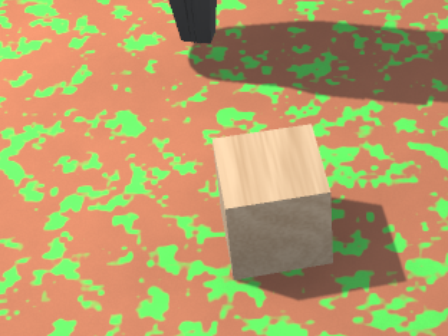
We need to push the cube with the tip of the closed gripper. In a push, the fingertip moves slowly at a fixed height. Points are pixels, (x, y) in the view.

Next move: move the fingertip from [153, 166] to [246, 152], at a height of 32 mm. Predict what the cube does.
It slides, and turns clockwise by about 30° (seen from above).

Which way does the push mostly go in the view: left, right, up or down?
right
